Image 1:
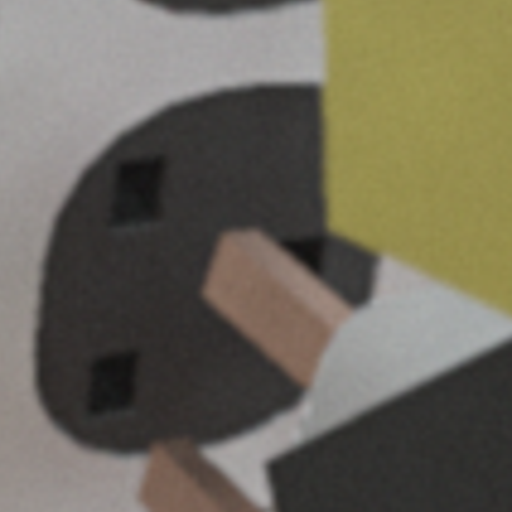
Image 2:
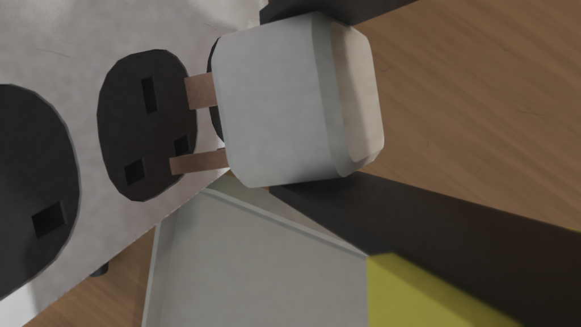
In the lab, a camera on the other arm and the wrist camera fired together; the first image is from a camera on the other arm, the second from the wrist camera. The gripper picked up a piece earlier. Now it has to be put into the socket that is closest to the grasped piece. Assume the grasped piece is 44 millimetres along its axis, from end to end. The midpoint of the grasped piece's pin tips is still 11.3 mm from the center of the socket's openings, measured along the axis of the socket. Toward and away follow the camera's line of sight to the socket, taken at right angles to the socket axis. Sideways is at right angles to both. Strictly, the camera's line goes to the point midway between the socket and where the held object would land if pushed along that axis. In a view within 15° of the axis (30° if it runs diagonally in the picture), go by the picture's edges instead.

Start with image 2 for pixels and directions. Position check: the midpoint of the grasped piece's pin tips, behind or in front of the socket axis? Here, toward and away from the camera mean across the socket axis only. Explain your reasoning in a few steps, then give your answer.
Image 2: tip at (194, 123), socket at (155, 124)
Image 1: tip at (270, 354), socket at (215, 276)
Let g be the gap along the axis, d the offset away from image 2's camera, and s the offset downward in image 2
s ≈ -0.4 mm
In image 2 it looks 9.8 mm out along the axis: 0.82 g + 0.58 d = 9.8
In image 1 it looks -0.6 mm across the axis (right is positive): -0.8 d - 0.6 s = -0.6
Solving: g = 11.2 mm, d = 1.0 mm
Answer: Behind
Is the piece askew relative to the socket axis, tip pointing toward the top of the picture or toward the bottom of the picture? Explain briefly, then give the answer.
Tip at (194, 123)
30 mm back along its center line: (302, 103)
If it were straight, that would be at (305, 124)
The difference has a component of 21.4 px toward the top of the picture
At about 4.28 px/mm, that's 21.4 / 4.28 = 5.0 mm
Its back end leans asin(5.0 / 30) = 10° that way, so its tip points toward the bottom of the picture
Answer: Down
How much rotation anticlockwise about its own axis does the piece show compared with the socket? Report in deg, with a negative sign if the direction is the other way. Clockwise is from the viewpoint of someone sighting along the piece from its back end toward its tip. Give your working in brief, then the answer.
Across its tip, its midline runs from (186, 78) to (202, 167)
Matched to the socket, that would run from (181, 79) to (207, 165)
So it's rolled about 12° clockwise
Answer: -12
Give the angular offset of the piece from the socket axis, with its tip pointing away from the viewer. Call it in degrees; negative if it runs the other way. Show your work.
If it were straight, the piece would be seen about 59° from end-on
It's seen about 57° from end-on
Its back end leans 59 - 57 = 2° toward the viewer, so its tip points away from the viewer
Answer: 2
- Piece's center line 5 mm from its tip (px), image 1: (304, 384)
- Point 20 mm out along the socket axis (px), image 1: (317, 401)
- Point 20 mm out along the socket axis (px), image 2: (223, 125)
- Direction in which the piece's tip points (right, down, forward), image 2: [-0.92, 0.12, 0.38]
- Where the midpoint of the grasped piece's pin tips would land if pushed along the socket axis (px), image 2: (157, 122)
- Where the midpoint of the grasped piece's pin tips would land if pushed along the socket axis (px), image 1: (215, 285)
